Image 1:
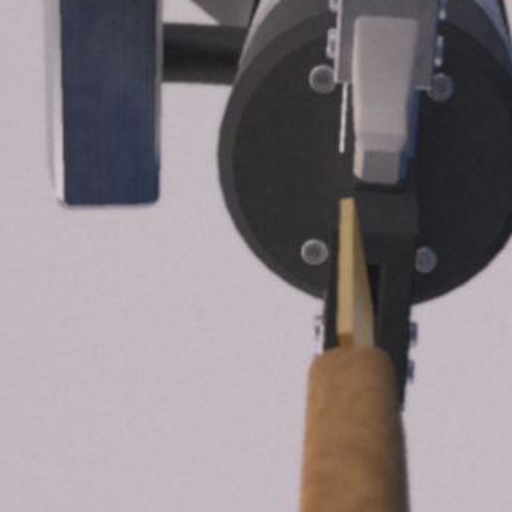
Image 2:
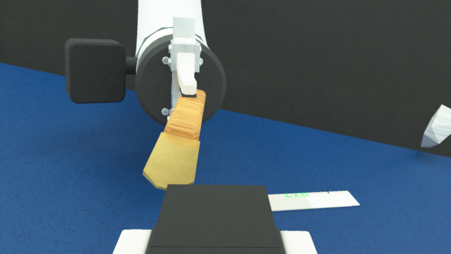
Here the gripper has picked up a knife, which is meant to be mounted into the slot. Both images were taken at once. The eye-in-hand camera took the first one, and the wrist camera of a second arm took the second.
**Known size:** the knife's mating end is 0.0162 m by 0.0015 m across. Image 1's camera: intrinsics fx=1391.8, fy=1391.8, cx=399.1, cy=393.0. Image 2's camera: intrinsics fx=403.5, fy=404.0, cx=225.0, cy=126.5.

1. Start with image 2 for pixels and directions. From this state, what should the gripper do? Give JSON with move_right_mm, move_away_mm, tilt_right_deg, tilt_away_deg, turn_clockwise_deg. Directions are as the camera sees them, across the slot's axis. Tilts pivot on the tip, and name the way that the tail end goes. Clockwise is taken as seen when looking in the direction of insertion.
{"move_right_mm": 15.3, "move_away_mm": 0.2, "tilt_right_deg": 0, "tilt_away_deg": -1, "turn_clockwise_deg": 13}
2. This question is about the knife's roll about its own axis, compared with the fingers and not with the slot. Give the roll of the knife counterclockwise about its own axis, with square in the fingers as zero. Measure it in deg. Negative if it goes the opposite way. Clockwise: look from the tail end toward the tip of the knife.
11
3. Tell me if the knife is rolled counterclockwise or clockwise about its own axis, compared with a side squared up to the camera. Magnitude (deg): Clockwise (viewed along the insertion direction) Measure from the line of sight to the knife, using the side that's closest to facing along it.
clockwise, 4°
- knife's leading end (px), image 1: (357, 234)
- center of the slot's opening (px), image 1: (367, 321)
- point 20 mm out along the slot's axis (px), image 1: (365, 383)
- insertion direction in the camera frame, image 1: [-0.01, -0.46, 0.89]
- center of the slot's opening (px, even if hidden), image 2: (216, 204)
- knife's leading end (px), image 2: (165, 188)
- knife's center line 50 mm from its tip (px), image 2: (180, 137)
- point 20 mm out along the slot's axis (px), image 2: (216, 175)
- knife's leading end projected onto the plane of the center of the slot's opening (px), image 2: (162, 196)
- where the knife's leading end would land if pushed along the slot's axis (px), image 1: (357, 222)
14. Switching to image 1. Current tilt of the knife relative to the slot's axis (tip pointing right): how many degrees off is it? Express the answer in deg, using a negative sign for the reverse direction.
-1
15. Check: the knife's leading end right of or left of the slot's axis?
left
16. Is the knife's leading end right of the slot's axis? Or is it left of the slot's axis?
left
